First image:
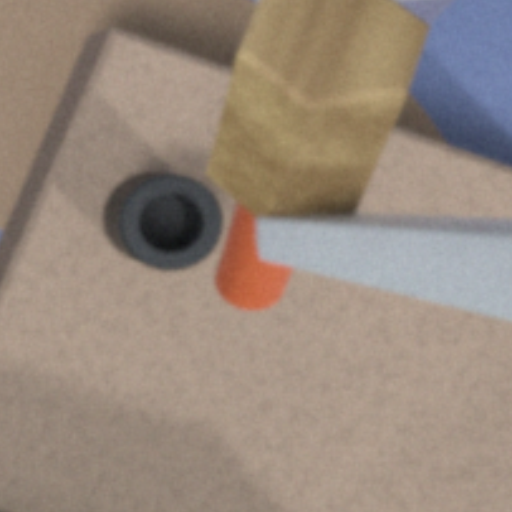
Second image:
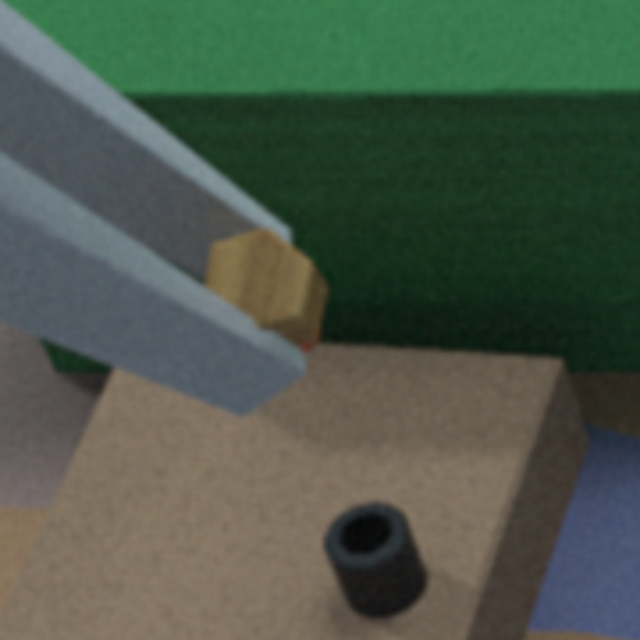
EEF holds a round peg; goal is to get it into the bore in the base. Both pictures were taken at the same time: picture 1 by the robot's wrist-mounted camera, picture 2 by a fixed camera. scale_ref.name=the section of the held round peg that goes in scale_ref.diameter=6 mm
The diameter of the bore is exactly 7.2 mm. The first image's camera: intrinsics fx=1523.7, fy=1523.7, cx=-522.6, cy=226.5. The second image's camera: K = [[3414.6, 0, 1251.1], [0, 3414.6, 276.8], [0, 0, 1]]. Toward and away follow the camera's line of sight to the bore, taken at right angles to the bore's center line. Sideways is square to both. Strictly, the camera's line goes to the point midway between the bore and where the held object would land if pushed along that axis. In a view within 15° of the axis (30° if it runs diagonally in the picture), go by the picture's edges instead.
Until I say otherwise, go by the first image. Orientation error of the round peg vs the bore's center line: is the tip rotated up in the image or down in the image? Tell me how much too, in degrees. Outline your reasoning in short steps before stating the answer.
Tip at (248, 284)
30 mm back along its center line: (310, 104)
If it were straight, that would be at (355, 325)
The difference has a component of 216.8 px up in the image
At about 13.01 px/mm, that's 216.8 / 13.01 = 16.7 mm
Its tail end leans asin(16.7 / 30) = 34° that way, so its tip points down in the image
Final answer: 34° down
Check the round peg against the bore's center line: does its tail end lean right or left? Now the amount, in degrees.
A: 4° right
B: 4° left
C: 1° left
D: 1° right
B
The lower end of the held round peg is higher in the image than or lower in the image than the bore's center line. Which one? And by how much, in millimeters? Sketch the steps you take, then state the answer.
Tip at (248, 284), bore at (171, 223)
Gap along the axis ≈ 36.9 mm
Pushed straight in, it lands at (164, 253)
Its miss has a component of 30.0 px down in the image
Scale that way ≈ 8.46 px/mm
Offset = 30.0 / 8.46 = 3.5 mm
Final answer: 3.5 mm lower
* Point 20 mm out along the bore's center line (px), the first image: (212, 234)
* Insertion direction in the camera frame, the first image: [0.22, -0.06, 0.97]
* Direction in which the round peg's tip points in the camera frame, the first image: [0.26, 0.50, 0.83]
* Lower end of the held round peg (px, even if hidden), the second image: (295, 332)
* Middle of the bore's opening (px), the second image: (365, 533)
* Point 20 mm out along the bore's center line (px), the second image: (326, 439)
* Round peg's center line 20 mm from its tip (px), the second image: (275, 307)
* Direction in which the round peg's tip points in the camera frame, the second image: [-0.15, 0.17, 0.97]
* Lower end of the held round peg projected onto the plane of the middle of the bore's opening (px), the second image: (368, 512)
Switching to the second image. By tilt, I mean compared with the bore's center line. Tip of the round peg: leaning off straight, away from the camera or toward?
Away
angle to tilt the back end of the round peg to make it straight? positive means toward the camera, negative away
-34°
